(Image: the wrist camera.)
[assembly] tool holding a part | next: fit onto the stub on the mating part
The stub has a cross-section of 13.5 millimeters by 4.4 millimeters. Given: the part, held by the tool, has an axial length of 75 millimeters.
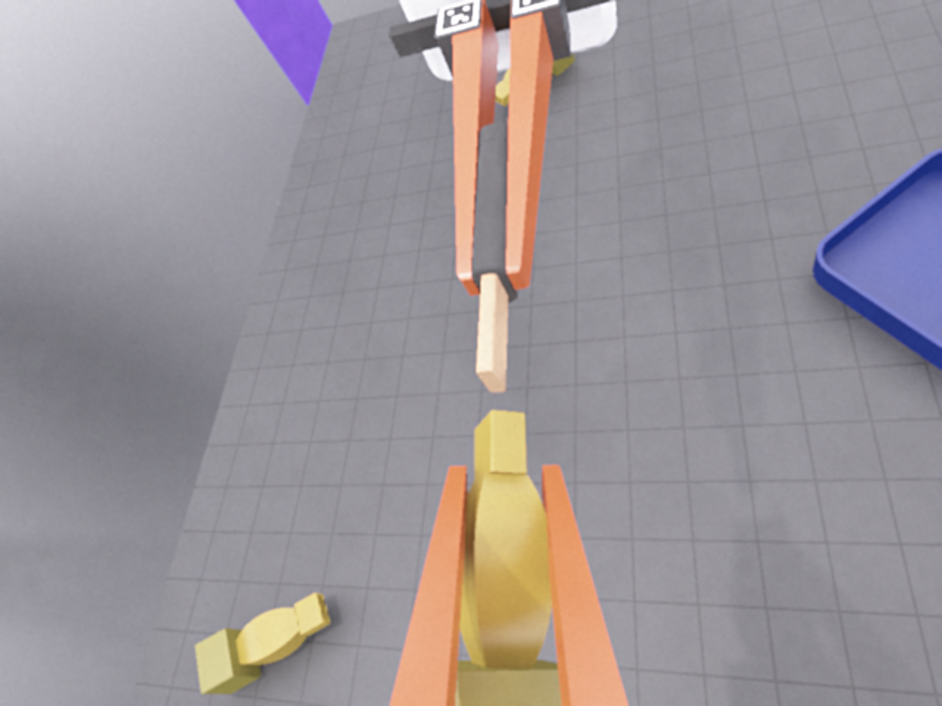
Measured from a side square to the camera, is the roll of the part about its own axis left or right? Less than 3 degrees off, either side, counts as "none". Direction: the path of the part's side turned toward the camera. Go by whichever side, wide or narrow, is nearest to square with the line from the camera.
right
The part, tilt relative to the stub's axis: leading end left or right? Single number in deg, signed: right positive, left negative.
-3
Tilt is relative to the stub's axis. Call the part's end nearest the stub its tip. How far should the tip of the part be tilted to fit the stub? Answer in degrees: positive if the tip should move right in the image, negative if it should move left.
+3°
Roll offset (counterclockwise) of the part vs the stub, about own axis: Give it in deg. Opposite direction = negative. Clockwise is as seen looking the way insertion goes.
-32
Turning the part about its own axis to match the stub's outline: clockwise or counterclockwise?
counterclockwise
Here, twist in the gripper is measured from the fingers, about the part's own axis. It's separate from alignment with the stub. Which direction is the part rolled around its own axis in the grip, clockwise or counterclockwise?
clockwise
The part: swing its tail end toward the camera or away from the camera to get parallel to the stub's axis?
toward
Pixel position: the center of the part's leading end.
[498, 421]
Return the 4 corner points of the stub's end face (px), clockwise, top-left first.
[475, 372], [491, 370], [506, 391], [490, 392]
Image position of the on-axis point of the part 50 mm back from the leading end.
[501, 641]
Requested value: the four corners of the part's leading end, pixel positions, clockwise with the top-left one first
[491, 409], [525, 412], [505, 431], [473, 429]
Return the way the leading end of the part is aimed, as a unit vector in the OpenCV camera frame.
[0.00, -0.92, 0.40]
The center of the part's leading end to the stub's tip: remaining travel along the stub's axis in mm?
11.1 mm
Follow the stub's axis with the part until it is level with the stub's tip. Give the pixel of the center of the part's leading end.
[499, 381]
